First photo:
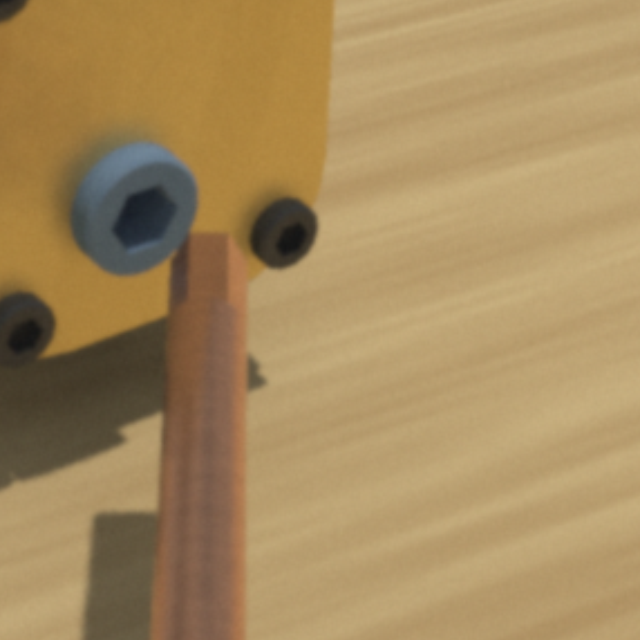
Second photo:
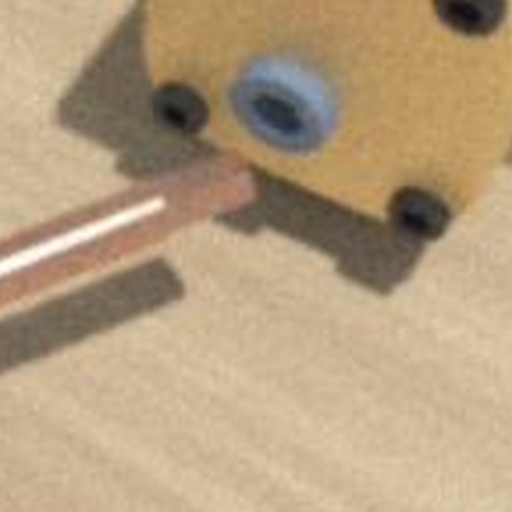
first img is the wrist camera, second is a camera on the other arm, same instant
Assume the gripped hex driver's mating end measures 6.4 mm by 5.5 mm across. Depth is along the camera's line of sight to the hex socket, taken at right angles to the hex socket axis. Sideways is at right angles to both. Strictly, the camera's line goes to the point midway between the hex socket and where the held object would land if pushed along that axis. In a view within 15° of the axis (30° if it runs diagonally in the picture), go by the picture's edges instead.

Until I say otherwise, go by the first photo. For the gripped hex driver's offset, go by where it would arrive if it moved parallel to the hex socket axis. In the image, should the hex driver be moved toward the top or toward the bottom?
Bottom

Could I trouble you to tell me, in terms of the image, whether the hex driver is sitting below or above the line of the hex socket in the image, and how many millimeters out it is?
Above, 1.1 mm

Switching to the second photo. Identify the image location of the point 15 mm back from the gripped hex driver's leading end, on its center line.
[110, 228]

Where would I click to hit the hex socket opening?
[275, 116]

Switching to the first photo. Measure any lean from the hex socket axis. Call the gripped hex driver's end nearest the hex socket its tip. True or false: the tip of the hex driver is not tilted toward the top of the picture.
False

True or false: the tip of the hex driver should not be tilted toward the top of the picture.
True

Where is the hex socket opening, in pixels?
[145, 219]

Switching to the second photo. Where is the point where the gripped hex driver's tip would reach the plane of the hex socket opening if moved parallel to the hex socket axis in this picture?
[282, 114]

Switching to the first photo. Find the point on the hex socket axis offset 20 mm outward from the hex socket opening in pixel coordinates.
[276, 333]

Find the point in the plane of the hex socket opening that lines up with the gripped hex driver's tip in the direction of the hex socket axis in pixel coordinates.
[152, 208]

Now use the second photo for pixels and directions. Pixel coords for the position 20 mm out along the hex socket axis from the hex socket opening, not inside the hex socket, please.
[184, 252]

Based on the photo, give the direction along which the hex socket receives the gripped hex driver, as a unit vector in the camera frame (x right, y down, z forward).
[0.54, -0.67, 0.51]

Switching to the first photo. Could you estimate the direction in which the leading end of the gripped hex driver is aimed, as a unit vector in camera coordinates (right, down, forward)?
[0.03, -0.69, 0.73]

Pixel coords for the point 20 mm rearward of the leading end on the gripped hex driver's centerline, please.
[204, 409]

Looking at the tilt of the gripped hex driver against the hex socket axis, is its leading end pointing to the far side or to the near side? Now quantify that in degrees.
22° to the far side

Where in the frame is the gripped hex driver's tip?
[208, 257]

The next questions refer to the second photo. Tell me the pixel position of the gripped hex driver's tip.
[242, 174]

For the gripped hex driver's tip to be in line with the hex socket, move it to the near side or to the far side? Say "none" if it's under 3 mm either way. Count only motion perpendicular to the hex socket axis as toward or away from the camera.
none

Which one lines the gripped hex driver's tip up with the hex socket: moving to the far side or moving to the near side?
far side
